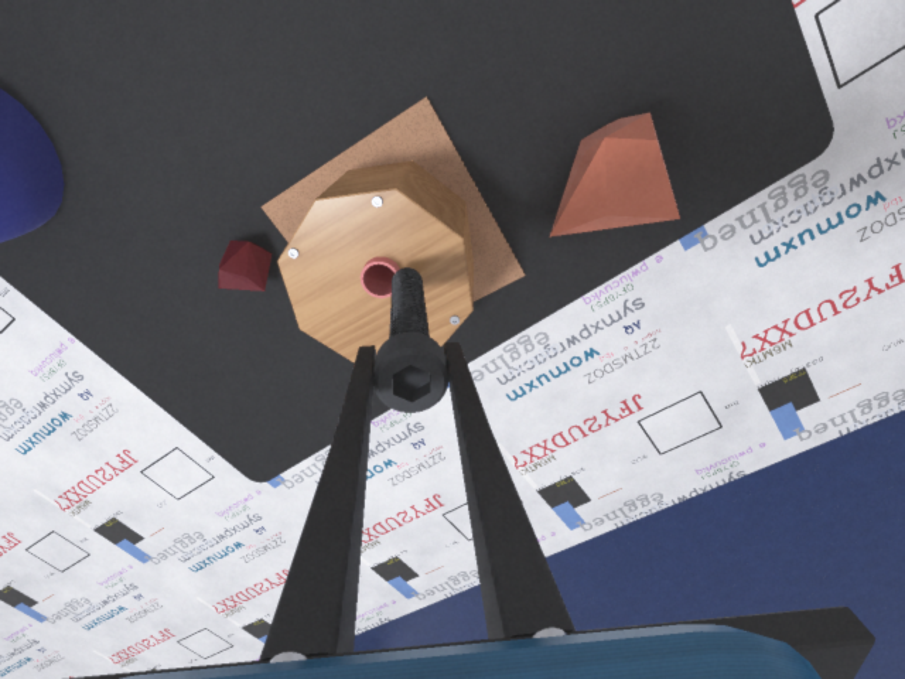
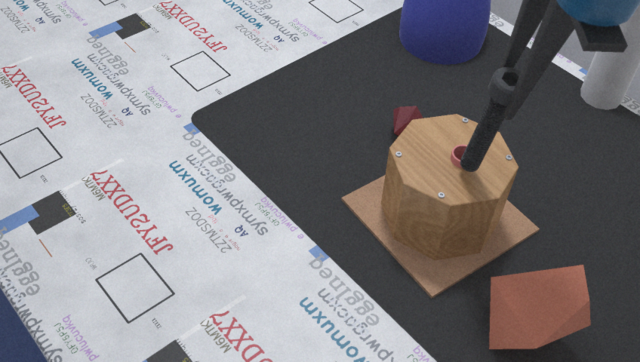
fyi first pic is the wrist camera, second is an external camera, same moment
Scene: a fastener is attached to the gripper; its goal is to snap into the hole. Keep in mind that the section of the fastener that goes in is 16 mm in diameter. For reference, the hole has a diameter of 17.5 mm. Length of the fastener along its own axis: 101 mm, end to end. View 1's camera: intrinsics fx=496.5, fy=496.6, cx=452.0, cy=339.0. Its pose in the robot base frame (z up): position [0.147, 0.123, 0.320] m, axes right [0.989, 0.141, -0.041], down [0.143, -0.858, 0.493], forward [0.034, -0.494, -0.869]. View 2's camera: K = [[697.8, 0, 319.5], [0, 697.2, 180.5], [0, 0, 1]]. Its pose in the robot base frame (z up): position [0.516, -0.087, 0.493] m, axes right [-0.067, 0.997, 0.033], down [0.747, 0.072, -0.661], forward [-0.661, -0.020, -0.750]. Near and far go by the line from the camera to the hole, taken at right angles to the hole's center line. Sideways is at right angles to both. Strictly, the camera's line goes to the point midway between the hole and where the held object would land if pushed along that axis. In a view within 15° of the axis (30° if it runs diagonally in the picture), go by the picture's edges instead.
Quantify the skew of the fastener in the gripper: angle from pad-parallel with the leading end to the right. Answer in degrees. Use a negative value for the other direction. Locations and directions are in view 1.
0
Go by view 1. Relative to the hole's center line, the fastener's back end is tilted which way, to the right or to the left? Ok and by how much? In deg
right, 6°
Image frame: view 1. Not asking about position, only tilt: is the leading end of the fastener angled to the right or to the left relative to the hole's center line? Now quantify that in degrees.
left, 6°
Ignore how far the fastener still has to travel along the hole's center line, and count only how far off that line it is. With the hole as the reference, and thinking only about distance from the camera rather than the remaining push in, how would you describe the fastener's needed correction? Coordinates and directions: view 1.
Further from the camera
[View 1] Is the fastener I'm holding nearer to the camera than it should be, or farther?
It's nearer than it should be.
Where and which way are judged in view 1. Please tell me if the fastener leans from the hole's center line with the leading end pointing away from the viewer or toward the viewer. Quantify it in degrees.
away, 6°
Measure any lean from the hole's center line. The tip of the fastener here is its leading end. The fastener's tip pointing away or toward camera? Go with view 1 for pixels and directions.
away
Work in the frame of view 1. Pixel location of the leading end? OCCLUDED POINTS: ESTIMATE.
(407, 281)
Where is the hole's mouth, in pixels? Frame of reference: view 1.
(379, 280)
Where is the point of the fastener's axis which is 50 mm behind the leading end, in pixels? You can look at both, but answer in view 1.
(408, 321)
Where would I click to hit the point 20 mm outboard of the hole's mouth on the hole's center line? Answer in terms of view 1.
(372, 296)
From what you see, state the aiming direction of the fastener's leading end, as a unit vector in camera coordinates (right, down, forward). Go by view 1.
[-0.09, -0.43, 0.90]
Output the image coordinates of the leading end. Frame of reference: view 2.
(469, 164)
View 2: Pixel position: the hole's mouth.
(464, 153)
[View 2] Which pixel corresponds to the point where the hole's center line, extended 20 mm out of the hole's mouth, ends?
(469, 136)
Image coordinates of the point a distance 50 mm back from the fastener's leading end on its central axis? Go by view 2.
(488, 125)
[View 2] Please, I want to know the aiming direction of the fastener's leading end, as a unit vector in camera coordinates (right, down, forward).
[-0.11, 0.55, 0.83]
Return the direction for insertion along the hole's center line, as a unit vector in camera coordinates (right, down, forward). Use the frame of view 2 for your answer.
[-0.03, 0.66, 0.75]
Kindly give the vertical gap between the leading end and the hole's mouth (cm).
0.24 cm
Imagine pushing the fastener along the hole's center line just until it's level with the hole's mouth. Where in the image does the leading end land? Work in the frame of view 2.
(468, 166)
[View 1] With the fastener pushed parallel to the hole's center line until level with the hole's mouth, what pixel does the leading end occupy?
(407, 279)
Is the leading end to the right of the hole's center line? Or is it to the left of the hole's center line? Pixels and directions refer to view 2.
right
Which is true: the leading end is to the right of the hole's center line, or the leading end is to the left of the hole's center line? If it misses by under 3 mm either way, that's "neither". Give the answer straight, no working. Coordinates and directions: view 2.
right
